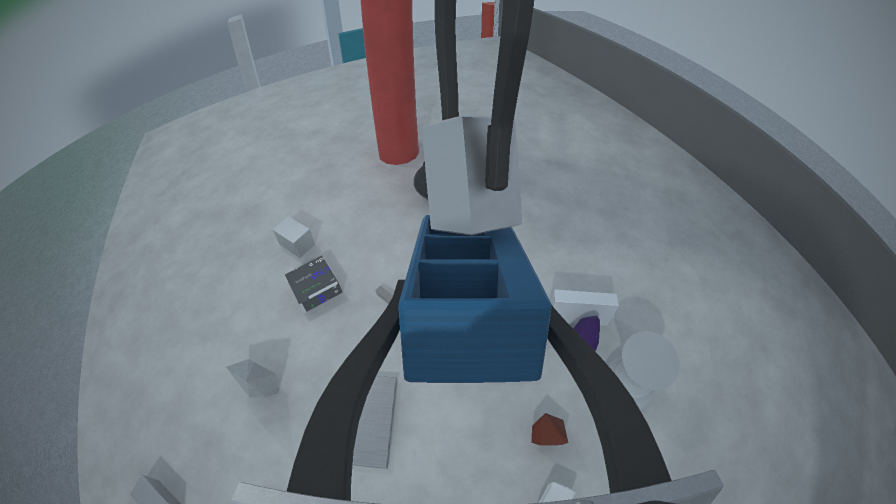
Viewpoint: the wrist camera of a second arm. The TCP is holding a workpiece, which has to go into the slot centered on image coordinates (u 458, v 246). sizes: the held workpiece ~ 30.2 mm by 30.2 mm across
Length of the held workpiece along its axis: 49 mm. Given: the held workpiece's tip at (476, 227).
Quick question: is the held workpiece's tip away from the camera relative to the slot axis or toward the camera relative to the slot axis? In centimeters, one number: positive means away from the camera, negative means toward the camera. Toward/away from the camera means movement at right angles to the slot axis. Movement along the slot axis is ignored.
+1.43
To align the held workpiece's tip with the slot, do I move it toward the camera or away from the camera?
toward
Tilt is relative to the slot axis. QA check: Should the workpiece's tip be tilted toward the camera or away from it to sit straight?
The tip should be tilted 7° away from the camera.
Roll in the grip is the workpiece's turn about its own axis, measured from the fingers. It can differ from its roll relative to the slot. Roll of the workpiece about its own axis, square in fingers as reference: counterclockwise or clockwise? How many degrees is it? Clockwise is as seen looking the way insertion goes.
counterclockwise, 12 degrees
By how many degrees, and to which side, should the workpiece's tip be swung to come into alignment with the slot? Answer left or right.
5 degrees, left
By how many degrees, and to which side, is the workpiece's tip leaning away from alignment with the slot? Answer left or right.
5 degrees, right
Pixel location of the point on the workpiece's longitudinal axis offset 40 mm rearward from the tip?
(469, 140)
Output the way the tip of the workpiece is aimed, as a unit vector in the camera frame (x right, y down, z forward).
[0.09, 0.97, 0.22]
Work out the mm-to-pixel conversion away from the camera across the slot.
0.8
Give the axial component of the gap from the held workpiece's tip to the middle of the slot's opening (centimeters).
0.46 cm
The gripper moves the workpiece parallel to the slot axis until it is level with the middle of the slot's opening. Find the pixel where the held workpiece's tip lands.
(476, 236)
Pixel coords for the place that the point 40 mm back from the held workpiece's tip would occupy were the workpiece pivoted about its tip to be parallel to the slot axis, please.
(477, 140)
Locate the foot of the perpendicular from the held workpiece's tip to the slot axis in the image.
(458, 236)
